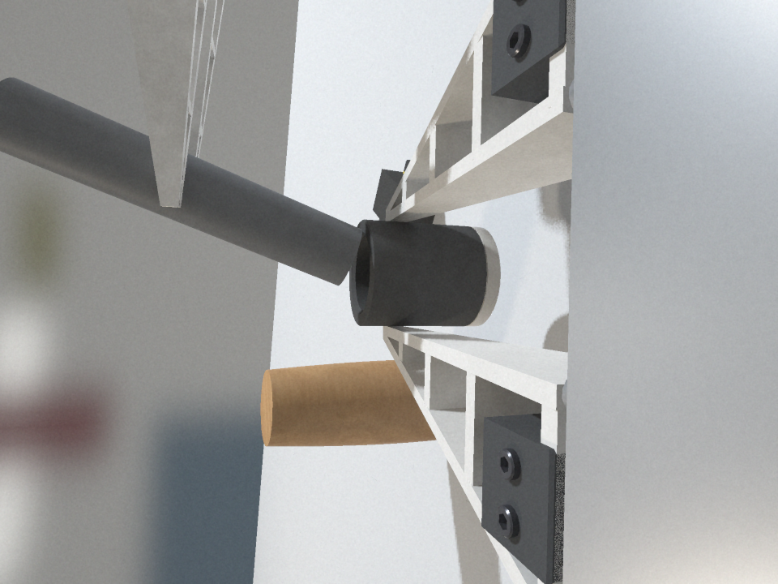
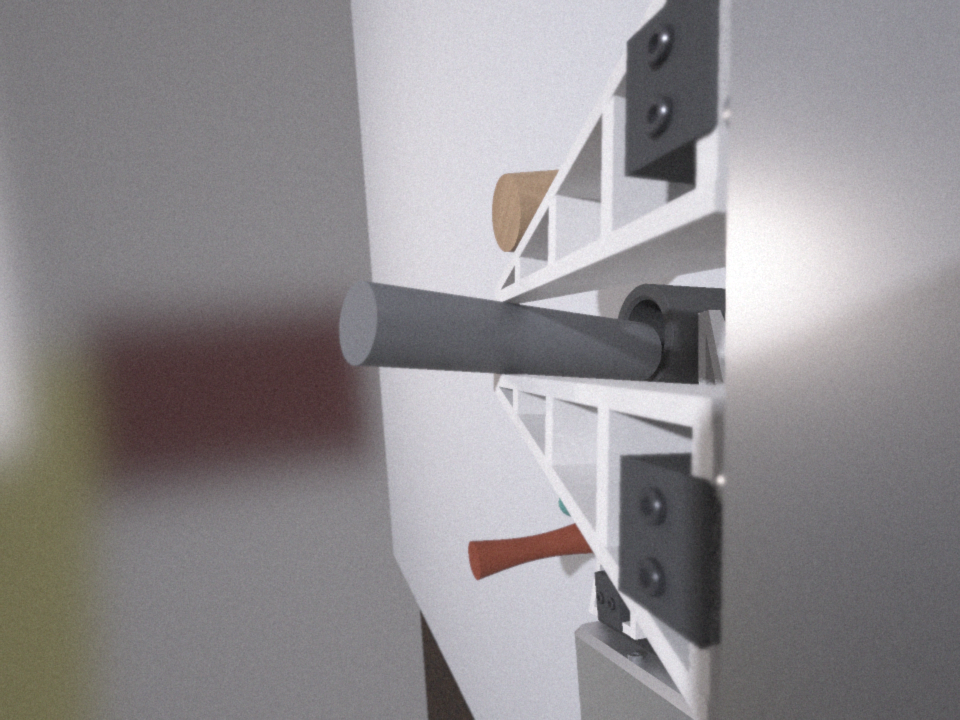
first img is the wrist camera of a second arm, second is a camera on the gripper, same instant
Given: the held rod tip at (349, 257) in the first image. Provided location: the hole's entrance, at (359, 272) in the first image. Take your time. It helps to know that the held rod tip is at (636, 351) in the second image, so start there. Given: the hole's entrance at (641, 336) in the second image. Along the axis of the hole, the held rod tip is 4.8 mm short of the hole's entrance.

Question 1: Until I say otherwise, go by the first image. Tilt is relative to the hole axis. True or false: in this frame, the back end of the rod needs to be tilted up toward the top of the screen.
False
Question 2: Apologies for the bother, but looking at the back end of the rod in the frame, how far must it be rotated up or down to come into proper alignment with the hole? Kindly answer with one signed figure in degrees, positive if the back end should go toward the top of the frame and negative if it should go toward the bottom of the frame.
-20°
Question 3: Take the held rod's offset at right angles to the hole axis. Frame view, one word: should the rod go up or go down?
down
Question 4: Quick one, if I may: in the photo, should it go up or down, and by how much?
Down, 4.7 mm
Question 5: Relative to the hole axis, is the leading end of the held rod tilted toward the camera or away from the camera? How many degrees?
1 degree toward
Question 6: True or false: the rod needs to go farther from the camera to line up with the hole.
True
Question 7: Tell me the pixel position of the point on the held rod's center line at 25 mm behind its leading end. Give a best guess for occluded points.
(271, 224)
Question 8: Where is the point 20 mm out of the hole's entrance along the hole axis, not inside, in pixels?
(296, 270)
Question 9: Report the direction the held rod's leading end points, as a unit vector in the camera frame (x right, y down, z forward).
[0.89, 0.36, 0.26]
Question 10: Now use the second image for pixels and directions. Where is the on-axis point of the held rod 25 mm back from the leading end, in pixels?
(581, 346)
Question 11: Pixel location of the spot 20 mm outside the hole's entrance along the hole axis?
(585, 334)
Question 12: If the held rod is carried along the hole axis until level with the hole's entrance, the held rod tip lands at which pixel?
(649, 352)
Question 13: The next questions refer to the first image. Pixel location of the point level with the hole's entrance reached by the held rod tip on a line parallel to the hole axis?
(364, 258)
